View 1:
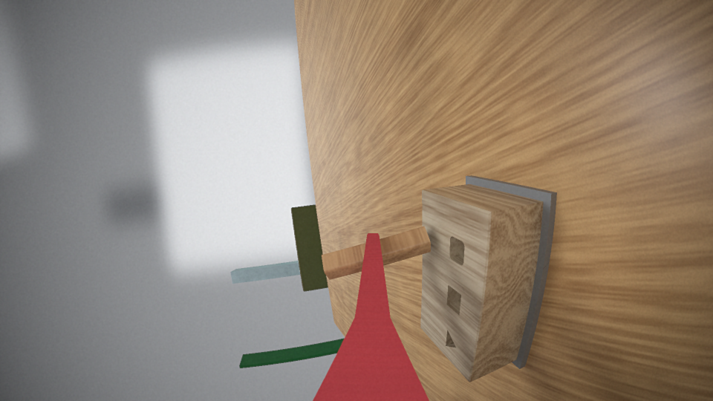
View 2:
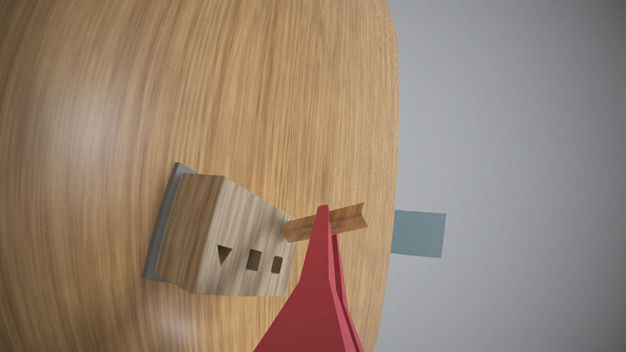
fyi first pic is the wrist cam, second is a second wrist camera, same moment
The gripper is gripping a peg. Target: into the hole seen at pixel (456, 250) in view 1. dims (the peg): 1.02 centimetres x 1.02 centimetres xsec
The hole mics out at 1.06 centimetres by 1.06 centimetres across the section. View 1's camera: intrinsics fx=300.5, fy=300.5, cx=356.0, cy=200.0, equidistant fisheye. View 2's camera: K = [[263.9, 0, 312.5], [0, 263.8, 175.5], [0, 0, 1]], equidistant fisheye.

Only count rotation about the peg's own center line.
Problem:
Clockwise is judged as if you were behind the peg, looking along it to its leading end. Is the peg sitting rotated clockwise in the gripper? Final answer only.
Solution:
Yes
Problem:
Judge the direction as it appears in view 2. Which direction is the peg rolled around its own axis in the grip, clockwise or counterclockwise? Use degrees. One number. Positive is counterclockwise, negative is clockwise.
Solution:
-11.2
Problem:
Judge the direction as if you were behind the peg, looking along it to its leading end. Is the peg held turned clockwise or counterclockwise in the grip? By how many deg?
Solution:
11.2° clockwise
